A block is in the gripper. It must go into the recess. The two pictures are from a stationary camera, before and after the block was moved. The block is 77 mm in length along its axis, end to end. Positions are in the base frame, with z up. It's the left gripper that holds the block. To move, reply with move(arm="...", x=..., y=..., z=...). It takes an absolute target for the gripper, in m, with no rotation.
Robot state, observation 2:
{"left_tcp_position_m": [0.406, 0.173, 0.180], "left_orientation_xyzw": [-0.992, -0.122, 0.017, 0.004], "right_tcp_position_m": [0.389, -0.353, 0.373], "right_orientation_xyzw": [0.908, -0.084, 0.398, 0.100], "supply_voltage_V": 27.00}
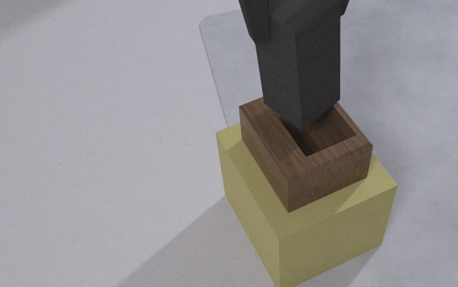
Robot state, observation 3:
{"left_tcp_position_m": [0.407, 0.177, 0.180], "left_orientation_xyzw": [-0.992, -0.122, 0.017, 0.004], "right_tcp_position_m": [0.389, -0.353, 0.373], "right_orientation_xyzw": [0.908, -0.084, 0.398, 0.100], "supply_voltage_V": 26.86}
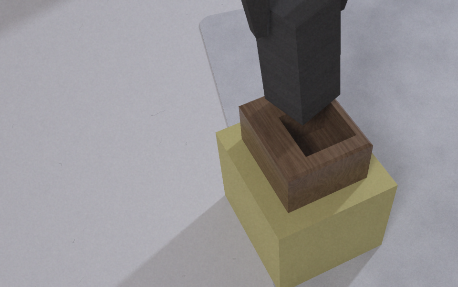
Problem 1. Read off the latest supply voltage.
26.86 V
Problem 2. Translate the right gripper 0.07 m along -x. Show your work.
Now at [0.389, -0.353, 0.373]
Move by [-0.070, 0.000, 0.000]
x: 0.389 - 0.070 = 0.319
y: -0.353 + 0.000 = -0.353
z: 0.373 + 0.000 = 0.373
Answer: move(arm="right", x=0.319, y=-0.353, z=0.373)
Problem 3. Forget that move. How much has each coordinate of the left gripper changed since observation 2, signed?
[0.001, 0.004, 0.000]
